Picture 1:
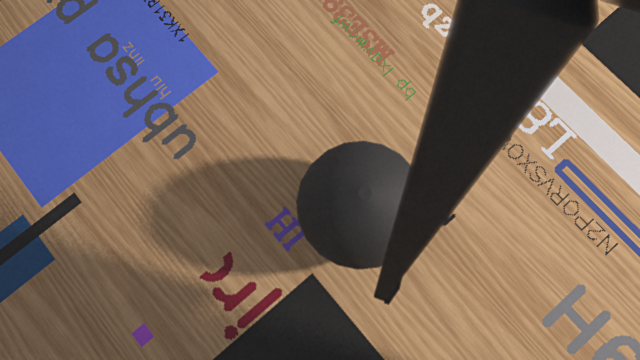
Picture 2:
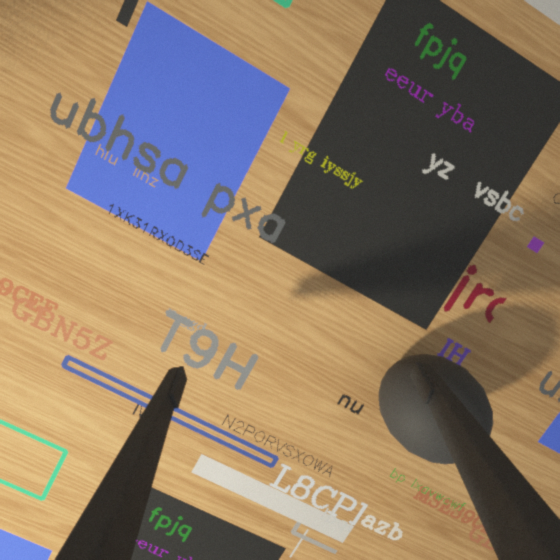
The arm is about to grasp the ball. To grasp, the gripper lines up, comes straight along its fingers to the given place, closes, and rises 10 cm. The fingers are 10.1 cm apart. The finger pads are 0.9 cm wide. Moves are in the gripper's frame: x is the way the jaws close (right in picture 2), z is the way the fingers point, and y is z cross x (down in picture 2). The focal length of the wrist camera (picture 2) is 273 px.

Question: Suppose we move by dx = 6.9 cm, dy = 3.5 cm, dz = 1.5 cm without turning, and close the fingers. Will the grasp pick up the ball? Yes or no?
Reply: Yes

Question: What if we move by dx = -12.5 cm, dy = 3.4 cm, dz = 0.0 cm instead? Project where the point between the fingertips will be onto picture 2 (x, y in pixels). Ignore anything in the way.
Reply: [51, 418]
